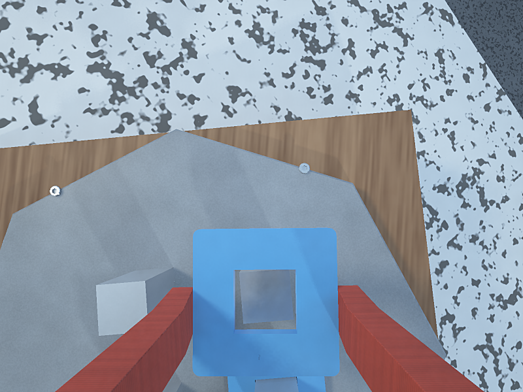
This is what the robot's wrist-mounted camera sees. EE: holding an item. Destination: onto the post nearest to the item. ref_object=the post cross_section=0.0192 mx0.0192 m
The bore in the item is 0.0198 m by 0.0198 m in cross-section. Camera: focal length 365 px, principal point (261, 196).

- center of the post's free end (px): (266, 296)
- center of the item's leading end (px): (265, 298)
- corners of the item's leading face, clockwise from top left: (195, 229), (333, 227), (337, 370), (195, 370)
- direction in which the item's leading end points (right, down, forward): [0.03, 0.07, 1.00]
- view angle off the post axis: 11.6°
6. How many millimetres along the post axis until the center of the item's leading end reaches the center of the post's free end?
Can't tell exactly when looking along the axis: roughly 12 to 28 mm. A look from the side would help.
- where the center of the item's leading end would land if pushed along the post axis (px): (266, 287)
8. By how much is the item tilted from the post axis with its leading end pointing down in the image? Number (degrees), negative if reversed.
0.0
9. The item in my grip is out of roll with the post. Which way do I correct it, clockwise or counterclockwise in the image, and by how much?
Counterclockwise, by 4.5°.
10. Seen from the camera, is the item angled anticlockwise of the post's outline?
No
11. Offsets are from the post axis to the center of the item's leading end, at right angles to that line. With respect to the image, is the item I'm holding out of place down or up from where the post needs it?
up
